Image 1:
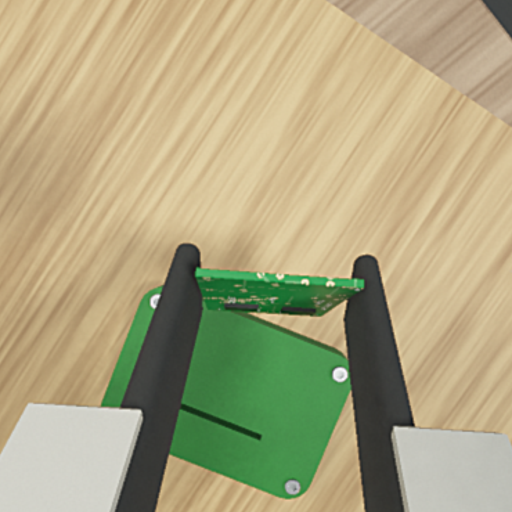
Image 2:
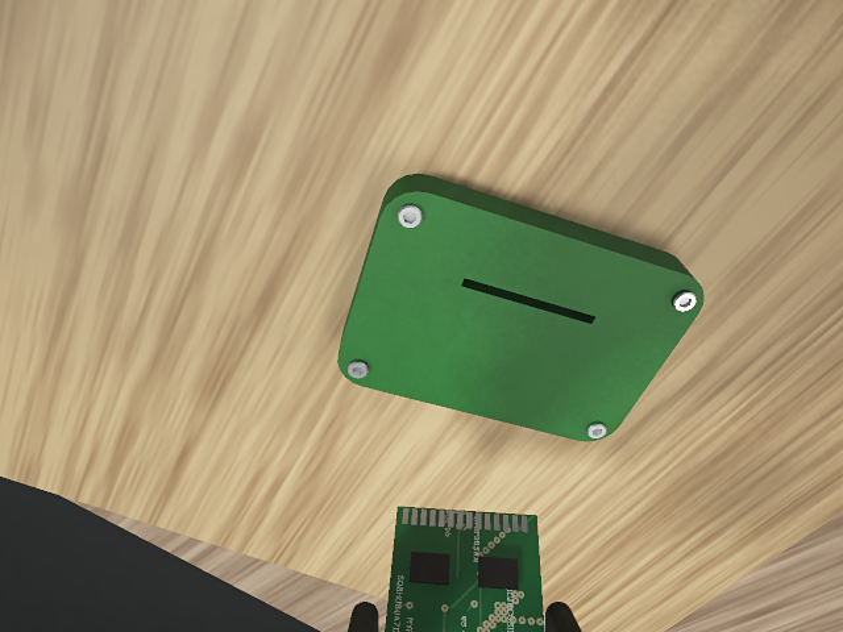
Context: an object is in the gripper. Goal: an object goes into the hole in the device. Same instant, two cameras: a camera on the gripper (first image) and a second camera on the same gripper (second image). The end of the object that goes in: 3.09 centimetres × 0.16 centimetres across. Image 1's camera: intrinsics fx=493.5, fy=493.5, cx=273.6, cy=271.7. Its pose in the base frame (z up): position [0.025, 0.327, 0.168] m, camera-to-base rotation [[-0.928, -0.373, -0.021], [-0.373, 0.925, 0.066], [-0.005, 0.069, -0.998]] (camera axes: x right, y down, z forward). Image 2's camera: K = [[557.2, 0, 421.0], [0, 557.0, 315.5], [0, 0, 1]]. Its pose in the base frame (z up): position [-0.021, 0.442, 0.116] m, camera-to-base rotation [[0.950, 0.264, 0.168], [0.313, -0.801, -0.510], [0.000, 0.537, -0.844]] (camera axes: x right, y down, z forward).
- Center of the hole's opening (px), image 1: (216, 420)
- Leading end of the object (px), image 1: (264, 310)
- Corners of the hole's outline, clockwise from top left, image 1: (173, 399), (262, 435), (260, 440), (170, 405)
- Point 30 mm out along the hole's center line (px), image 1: (203, 462)
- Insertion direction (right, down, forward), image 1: [0.01, -0.07, 1.00]
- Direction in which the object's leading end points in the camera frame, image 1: [-0.08, 0.21, 0.97]
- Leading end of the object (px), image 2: (466, 511)
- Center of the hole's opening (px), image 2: (529, 301)
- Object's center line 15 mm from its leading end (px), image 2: (465, 583)
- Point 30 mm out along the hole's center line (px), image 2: (557, 390)
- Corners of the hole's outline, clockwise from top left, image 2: (464, 277), (596, 316), (591, 324), (460, 286)
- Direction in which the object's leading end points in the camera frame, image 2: [0.07, -0.75, 0.66]
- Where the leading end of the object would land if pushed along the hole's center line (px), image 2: (460, 435)
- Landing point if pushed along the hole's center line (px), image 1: (266, 299)
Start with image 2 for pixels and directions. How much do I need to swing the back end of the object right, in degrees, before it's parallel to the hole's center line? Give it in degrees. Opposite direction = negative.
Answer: 7
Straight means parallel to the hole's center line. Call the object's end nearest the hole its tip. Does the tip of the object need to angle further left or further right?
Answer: Further left
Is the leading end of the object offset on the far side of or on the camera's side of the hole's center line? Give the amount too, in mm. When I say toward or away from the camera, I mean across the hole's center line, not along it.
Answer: 37 mm to the far side
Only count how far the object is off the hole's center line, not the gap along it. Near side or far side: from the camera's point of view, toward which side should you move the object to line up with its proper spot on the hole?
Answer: Near side
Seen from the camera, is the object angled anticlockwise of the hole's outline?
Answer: Yes
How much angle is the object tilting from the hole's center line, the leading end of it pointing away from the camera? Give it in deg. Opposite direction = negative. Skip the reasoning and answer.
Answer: -15
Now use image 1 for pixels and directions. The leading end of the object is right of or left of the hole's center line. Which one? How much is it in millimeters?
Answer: 16 mm right
